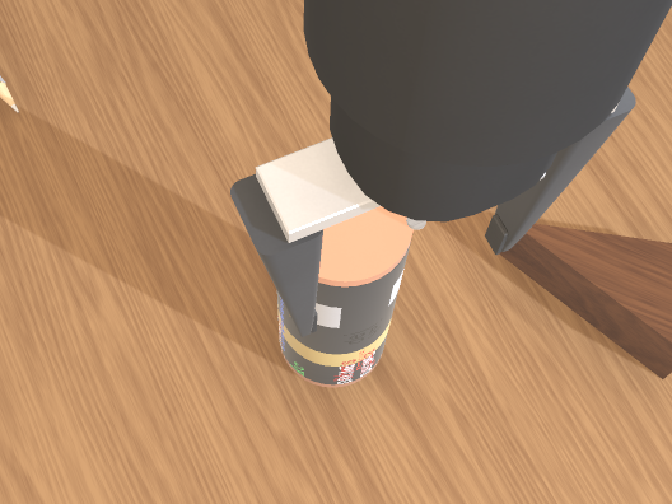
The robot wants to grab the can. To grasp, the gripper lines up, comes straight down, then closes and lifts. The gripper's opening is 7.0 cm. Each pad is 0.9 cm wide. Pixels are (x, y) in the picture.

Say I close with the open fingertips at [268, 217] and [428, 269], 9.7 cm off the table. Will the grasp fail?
No.
